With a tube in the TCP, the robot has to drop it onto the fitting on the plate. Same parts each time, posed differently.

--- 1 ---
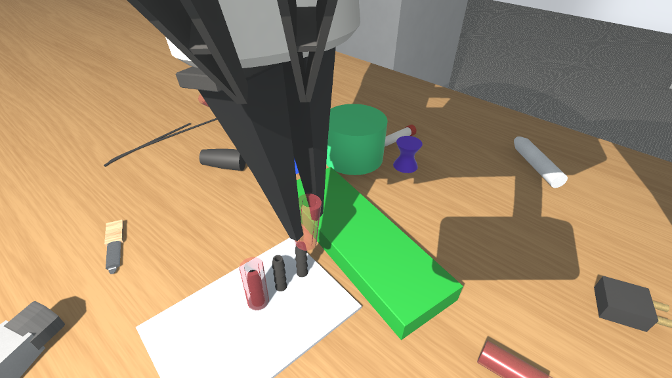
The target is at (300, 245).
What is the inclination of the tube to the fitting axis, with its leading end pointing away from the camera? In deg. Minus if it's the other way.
2.8
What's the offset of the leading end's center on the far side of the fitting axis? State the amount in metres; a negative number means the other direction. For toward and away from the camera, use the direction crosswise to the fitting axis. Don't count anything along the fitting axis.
-0.0027
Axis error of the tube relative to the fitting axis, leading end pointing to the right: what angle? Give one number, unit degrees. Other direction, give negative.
-5.0
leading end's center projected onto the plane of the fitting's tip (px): (306, 247)

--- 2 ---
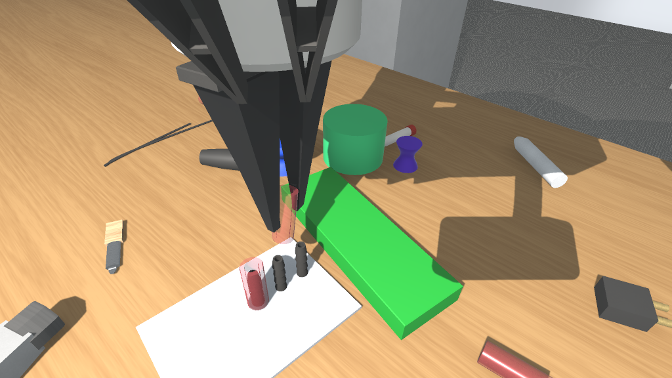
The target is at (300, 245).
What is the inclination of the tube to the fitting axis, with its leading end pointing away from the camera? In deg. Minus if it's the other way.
-8.9
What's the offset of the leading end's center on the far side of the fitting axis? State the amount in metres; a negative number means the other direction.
0.0045
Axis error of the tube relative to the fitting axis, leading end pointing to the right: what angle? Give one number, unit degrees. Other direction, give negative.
-8.0
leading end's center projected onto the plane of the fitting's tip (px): (283, 241)

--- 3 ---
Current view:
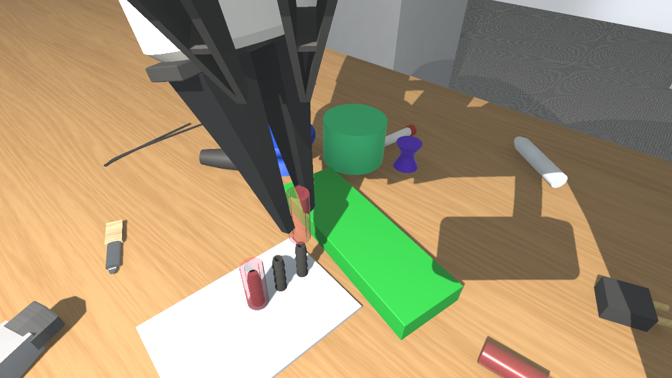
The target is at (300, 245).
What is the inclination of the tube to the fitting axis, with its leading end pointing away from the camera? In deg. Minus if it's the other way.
0.0
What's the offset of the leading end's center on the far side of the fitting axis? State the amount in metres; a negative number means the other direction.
0.0000
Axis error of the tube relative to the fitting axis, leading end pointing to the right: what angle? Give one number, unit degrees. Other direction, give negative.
0.0
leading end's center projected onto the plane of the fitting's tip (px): (300, 245)

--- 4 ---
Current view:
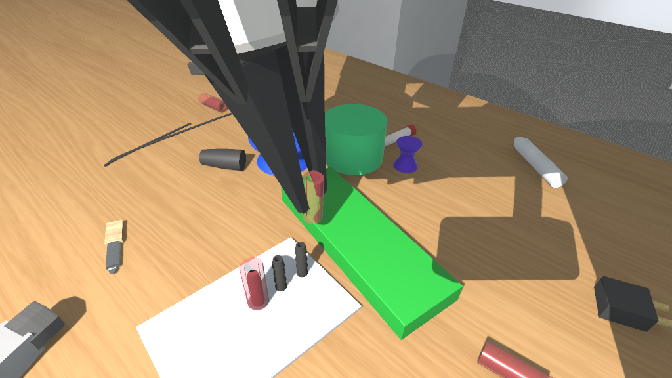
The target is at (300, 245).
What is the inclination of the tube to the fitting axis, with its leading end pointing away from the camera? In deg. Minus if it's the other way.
1.7
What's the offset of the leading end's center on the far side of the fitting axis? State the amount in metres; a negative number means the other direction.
0.0249
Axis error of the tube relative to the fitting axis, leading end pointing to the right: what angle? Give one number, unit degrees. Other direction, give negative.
-1.6
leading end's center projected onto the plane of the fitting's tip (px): (312, 217)

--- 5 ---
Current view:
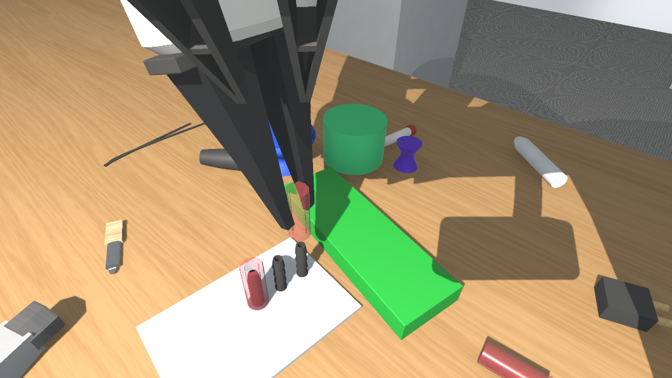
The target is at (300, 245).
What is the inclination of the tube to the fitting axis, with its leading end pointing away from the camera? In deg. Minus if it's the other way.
-0.2
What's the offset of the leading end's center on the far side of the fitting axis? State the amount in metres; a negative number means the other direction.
0.0000
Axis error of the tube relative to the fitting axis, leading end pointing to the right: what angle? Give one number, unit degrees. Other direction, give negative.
0.3
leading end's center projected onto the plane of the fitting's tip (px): (300, 245)

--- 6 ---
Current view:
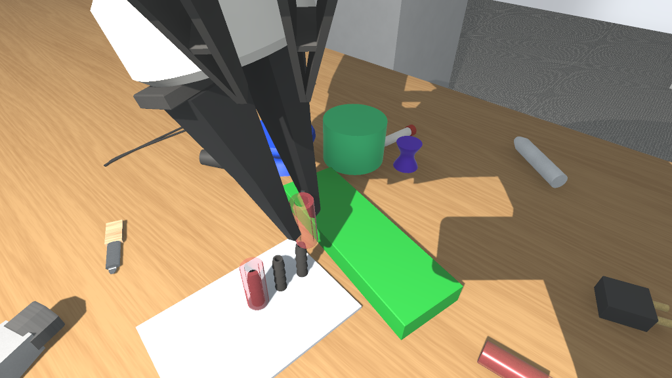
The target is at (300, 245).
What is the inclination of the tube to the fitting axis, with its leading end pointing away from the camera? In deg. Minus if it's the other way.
4.7
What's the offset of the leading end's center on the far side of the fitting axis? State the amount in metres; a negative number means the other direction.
-0.0030
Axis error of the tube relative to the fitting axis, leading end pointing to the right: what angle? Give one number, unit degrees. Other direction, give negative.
3.7
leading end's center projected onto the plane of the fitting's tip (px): (307, 248)

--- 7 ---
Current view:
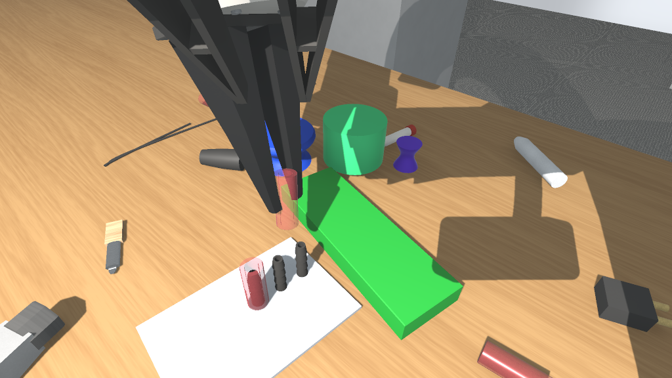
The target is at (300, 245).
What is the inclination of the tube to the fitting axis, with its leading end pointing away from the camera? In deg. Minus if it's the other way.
-12.9
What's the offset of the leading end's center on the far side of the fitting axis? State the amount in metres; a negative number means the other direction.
0.0068
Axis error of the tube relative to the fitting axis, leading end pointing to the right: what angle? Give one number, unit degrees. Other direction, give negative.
-2.1
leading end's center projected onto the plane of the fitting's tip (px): (288, 238)
